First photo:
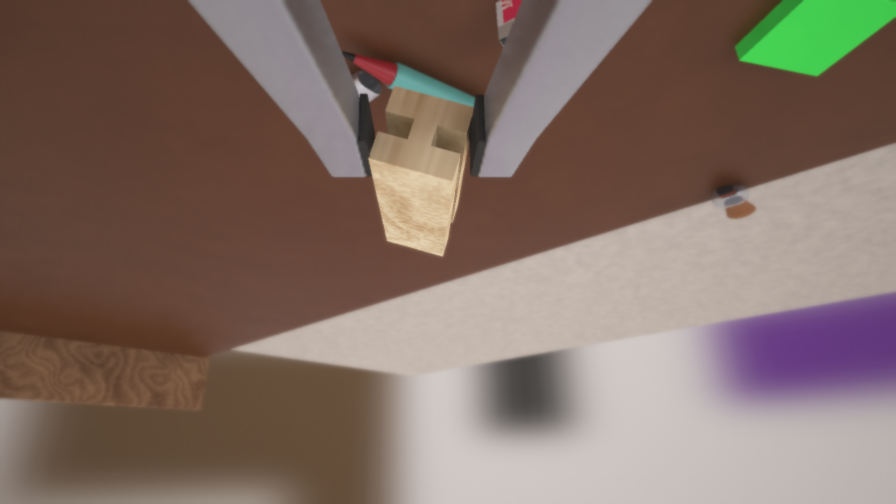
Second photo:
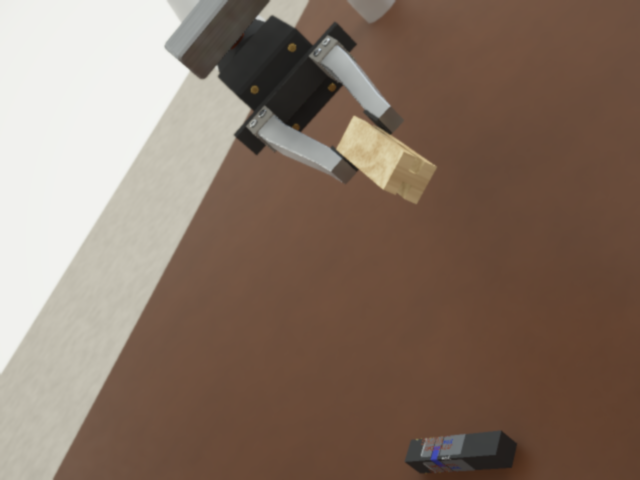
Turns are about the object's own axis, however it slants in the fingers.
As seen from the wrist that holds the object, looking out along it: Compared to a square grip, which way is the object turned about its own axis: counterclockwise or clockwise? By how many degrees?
clockwise, 17°

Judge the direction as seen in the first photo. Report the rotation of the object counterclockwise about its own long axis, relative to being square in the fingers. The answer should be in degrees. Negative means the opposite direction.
-17
